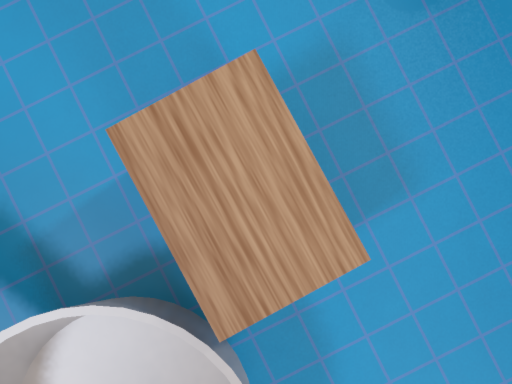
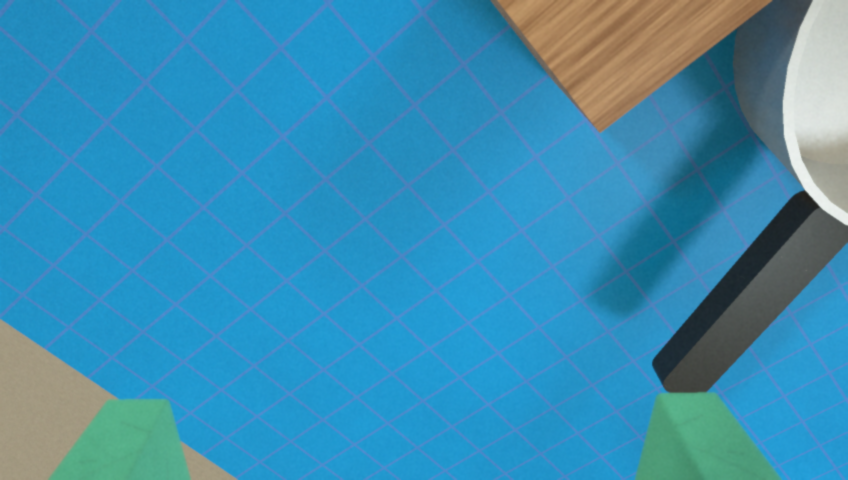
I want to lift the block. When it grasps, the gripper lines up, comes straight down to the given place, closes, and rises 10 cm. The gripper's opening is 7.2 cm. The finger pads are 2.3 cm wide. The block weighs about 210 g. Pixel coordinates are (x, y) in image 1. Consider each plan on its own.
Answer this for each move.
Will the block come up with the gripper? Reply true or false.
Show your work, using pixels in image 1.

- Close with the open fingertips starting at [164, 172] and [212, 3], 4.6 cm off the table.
Way in: a finger hits the block at [180, 178].
Answer: false

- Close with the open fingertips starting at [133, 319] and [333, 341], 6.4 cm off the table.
Way in: clear.
The fingers overlap it by 0.5 cm from their tips.
They meet a corner or a slope.
That's too steep for friction to hold.
Answer: false

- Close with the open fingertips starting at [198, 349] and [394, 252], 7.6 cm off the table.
Way in: clear.
Between the pads: nothing. They close 0.6 cm short of it.
Answer: false

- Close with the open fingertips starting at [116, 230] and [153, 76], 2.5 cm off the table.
Way in: clear.
The fingers overlap it by 4.4 cm from their tips.
They meet a corner or a slope.
That's too steep for friction to hold.
Answer: false

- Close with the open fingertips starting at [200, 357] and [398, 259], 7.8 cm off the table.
Way in: clear.
Between the pads: nothing. They close 0.9 cm short of it.
Answer: false
